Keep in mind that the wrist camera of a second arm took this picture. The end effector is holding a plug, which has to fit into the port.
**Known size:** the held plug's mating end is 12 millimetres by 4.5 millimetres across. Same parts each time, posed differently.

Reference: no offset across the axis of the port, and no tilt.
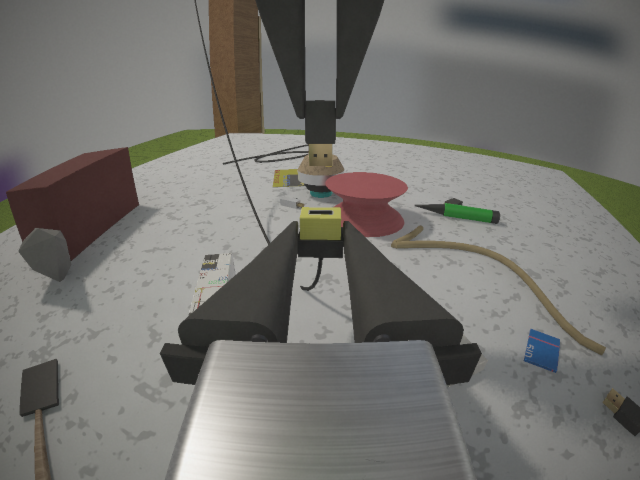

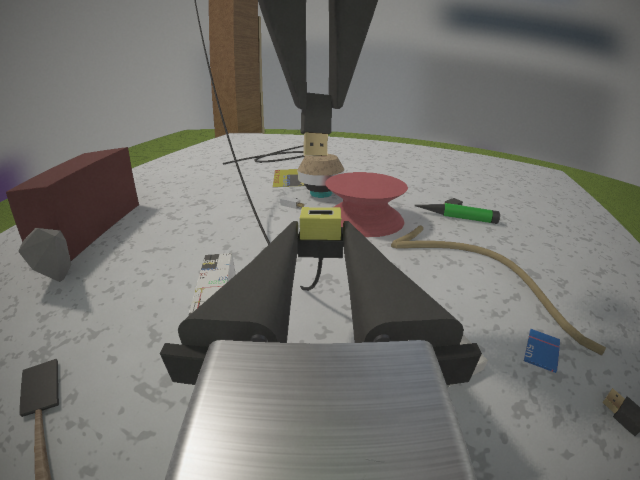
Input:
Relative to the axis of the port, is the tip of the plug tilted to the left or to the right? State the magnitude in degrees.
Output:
Left, 2°

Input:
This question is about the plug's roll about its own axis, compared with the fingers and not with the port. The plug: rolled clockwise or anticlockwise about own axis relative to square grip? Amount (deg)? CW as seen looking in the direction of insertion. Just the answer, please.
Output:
Anticlockwise, 1°
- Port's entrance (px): [320, 212]
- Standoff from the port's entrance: 31 mm

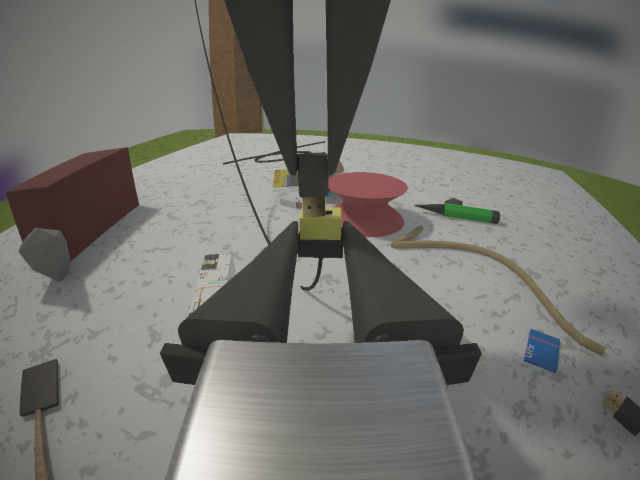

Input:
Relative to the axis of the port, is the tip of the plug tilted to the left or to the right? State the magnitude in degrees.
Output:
Right, 1°

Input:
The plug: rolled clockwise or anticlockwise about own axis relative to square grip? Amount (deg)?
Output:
Anticlockwise, 8°
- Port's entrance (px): [320, 212]
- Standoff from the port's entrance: 0 mm

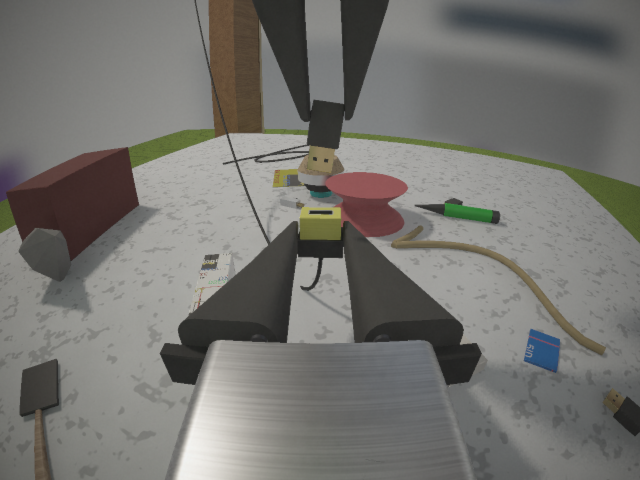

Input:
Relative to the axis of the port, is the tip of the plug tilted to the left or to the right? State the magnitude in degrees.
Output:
Left, 8°

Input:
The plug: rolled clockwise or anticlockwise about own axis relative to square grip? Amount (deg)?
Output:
0°
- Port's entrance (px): [320, 212]
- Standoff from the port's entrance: 27 mm

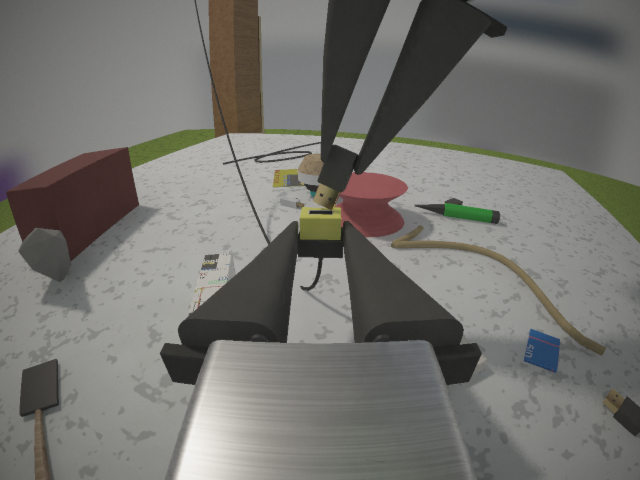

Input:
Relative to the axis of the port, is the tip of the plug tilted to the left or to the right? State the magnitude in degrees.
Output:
Left, 20°

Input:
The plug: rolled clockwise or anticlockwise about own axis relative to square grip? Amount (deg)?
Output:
Clockwise, 17°
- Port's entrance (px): [320, 212]
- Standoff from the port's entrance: 3 mm

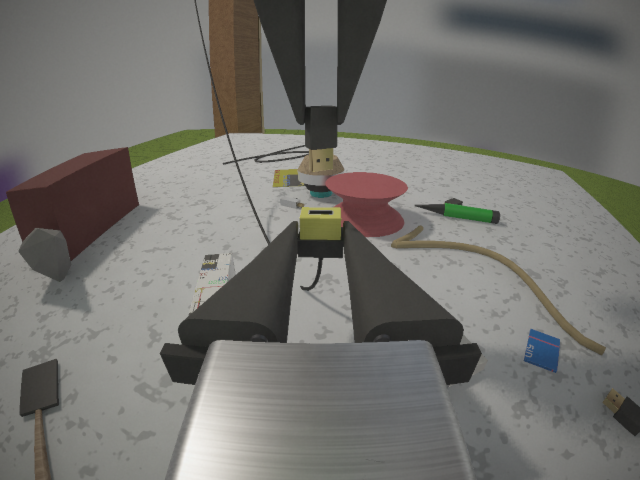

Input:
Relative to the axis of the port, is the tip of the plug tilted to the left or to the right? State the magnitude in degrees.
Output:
0°

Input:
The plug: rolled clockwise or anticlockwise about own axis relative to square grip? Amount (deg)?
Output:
Anticlockwise, 28°
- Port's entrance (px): [320, 212]
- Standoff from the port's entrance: 24 mm

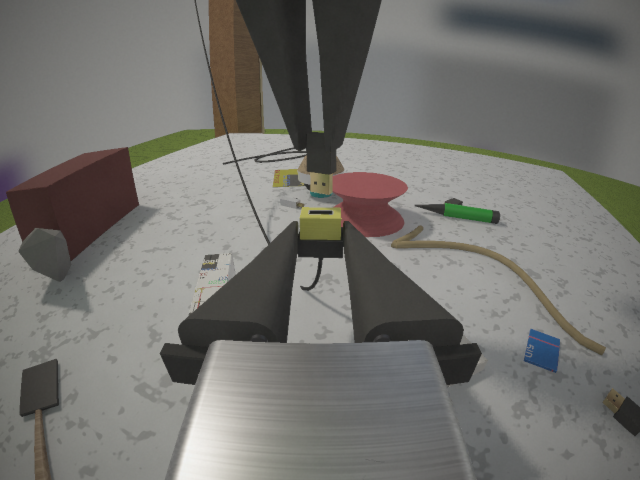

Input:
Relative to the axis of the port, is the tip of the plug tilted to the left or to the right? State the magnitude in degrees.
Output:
0°

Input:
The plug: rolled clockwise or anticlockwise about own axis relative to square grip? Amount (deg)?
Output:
0°
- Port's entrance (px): [320, 212]
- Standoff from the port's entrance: 8 mm

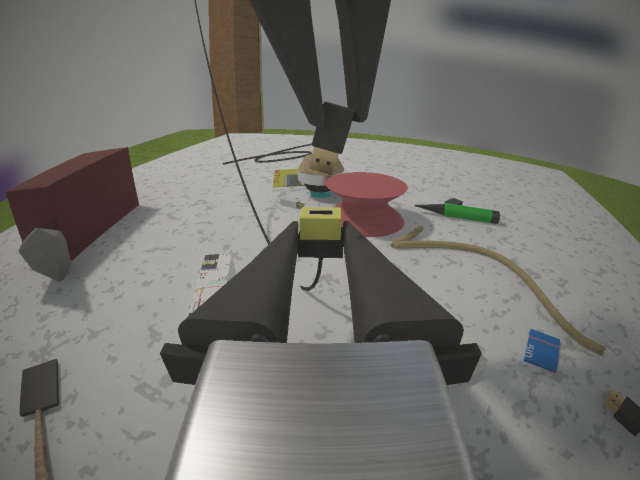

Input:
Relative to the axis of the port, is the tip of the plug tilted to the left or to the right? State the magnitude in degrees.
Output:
Left, 15°

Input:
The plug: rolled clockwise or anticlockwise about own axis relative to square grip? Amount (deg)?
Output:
Clockwise, 26°
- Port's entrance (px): [320, 212]
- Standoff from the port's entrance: 26 mm
